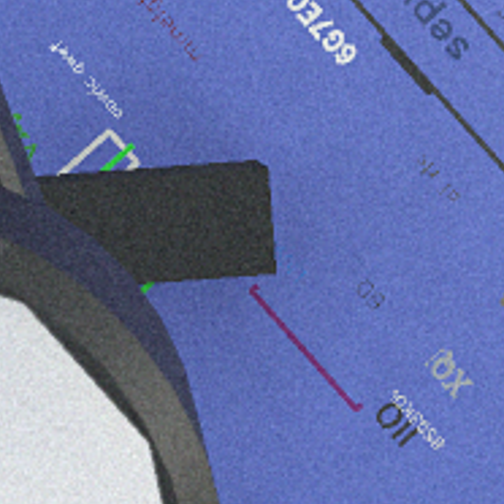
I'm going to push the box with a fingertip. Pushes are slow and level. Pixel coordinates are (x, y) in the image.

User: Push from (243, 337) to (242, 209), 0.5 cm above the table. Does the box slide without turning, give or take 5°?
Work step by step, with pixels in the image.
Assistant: In the image, it goes mostly up.
The center of mass is at (140, 223). Projected to the push's height, it's at (139, 219).
The push's line passes right of the center of mass.
Pushing up, right of the center of mass, turns it counterclockwise.
Answer: No
